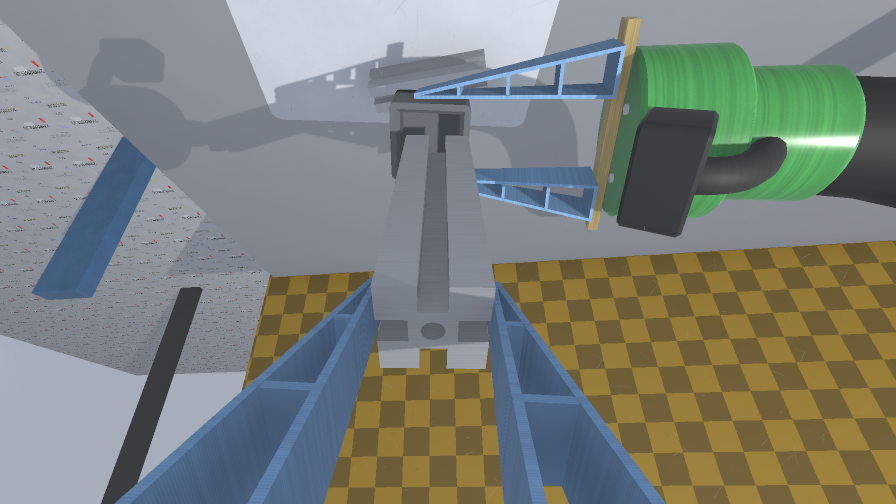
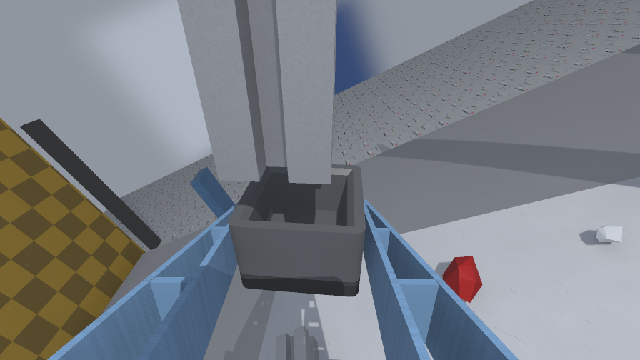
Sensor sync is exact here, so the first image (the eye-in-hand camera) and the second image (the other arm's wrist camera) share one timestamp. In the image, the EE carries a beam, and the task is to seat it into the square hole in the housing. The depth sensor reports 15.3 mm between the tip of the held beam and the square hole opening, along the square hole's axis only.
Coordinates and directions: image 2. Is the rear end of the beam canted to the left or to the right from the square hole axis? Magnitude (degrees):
right, 0.4°

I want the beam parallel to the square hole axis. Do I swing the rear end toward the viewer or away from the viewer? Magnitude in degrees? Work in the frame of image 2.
away, 0.6°

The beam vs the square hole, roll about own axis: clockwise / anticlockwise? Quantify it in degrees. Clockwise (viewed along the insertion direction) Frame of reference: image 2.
anticlockwise, 1.5°

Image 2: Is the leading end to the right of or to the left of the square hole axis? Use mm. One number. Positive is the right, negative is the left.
-6

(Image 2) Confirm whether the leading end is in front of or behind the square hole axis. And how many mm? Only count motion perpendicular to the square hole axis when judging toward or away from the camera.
in front, 3 mm

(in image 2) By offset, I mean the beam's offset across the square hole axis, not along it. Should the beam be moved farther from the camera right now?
Yes

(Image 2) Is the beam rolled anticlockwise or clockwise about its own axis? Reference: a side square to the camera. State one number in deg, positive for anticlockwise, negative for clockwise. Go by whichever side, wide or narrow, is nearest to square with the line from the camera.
-11.9
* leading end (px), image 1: [437, 165]
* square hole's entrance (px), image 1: [429, 144]
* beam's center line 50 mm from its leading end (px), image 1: [435, 212]
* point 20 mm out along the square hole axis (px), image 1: [428, 158]
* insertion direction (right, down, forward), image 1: [0.01, -0.59, 0.81]
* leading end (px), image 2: [283, 156]
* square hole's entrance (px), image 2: [303, 190]
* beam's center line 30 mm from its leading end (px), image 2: [275, 49]
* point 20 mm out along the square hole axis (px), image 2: [301, 137]
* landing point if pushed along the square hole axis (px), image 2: [287, 197]
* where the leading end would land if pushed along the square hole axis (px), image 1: [437, 154]
